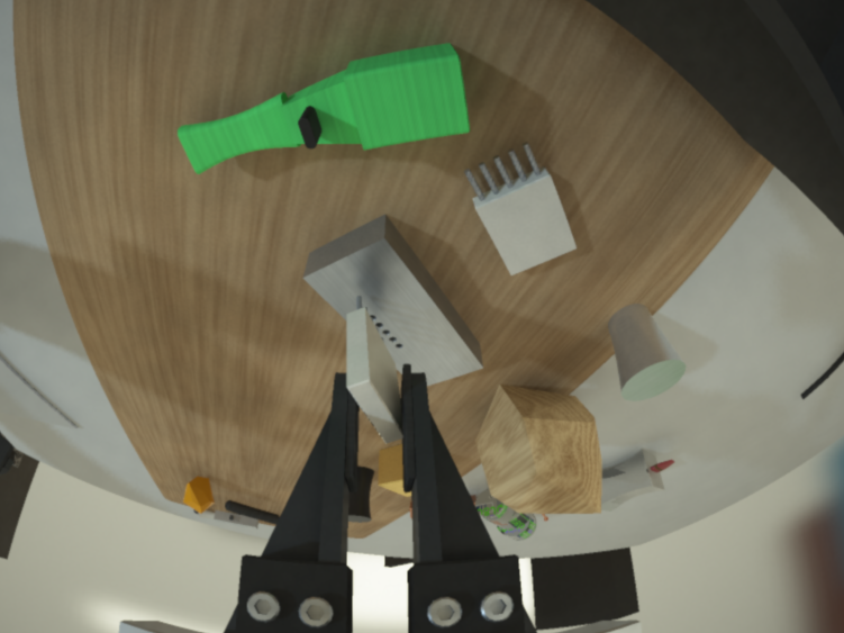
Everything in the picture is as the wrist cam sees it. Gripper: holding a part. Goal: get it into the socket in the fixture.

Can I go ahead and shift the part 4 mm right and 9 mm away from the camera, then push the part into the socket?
Not yet. Swing the part's back end 5° left and 14° away from the camera, pivoting on its tip. Roll it 10° counterclockwise, as seen from its back end. Then make that move, and push it straight in.

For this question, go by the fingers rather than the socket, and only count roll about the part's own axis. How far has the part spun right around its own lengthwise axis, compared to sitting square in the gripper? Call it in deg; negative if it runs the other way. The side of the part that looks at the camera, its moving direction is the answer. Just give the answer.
-23
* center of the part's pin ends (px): (370, 319)
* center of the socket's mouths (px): (386, 332)
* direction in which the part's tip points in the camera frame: [-0.07, -0.49, 0.87]
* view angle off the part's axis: 35°
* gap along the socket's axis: 3 mm
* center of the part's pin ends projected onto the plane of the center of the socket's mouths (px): (371, 310)
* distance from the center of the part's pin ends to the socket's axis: 10 mm
